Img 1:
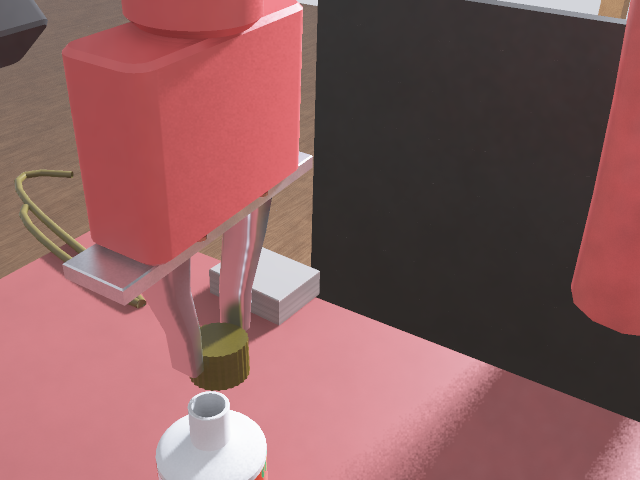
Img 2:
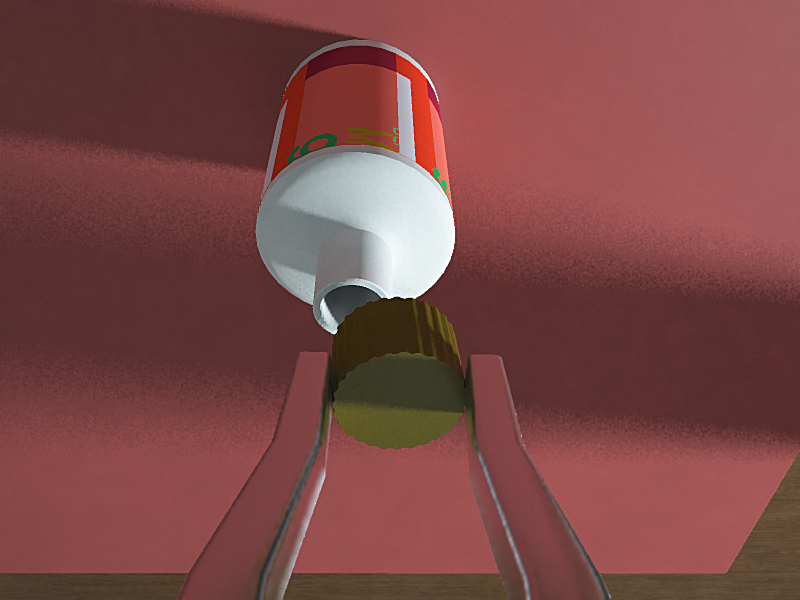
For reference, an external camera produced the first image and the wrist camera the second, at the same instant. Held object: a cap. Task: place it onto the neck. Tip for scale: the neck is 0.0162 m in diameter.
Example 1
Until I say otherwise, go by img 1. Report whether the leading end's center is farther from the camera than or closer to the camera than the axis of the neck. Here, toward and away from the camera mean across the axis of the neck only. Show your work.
Img 1: leading end at (219, 372), neck at (208, 405)
Img 2: leading end at (394, 346), neck at (352, 310)
Let g be the gap along the axis, d the offset away from img 1's camera, and s the offset to the right in img 1
s ≈ 5.1 mm
In img 1 it looks 12.1 mm out along the axis: 0.72 g + 0.69 d - 0.01 s = 12.1
In img 2 it looks 6.5 mm out along the axis: 0.66 g - 0.52 d + 0.54 s = 6.5
Solving: g = 10.7 mm, d = 6.4 mm
Answer: Farther

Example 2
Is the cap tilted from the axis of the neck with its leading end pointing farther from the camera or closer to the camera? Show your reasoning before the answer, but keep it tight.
If it were straight, the cap would be seen about 49° from end-on
It's seen about 54° from end-on
Its tail end leans 54 - 49 = 5° farther from the camera, so its leading end points closer to the camera
Answer: Closer

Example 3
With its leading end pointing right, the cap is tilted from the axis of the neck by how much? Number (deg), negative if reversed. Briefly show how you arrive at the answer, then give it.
Leading end at (219, 372)
10 mm back along its center line: (218, 350)
If it were straight, that would be at (218, 352)
The difference has a component of 0.3 px left
At about 2.63 px/mm, that's 0.3 / 2.63 = 0.1 mm
Its tail end leans asin(0.1 / 10) = 1° that way, so its leading end points right
Answer: 1

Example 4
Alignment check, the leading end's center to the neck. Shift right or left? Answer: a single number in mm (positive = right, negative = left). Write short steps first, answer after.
Leading end at (219, 372), neck at (208, 405)
Gap along the axis ≈ 10.7 mm
Pushed straight on, it lands at (220, 392)
Its miss has a component of 13.0 px right
Scale that way ≈ 2.56 px/mm
Offset = 13.0 / 2.56 = 5.1 mm
Answer: -5.1
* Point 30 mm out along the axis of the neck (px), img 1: (204, 344)
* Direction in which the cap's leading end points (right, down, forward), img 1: [0.00, 0.90, 0.44]
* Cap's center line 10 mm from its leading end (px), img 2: (397, 382)
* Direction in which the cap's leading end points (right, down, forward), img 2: [-0.08, -0.60, 0.80]
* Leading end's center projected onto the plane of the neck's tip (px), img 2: (393, 309)
